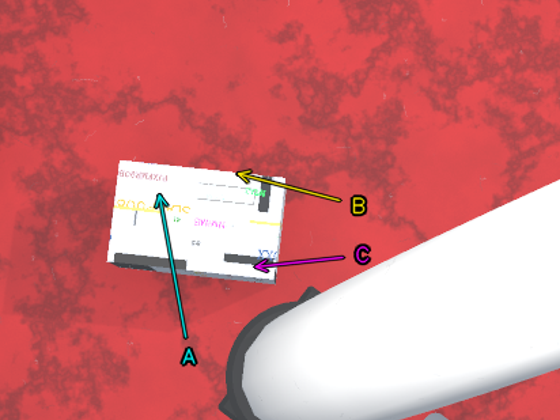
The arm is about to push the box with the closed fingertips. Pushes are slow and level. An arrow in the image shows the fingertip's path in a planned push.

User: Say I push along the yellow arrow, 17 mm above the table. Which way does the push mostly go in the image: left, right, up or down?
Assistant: left

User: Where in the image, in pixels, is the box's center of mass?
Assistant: (199, 223)

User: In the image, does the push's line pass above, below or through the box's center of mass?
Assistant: Above it

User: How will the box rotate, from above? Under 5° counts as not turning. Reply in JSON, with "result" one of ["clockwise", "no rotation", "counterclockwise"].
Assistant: {"result": "counterclockwise"}
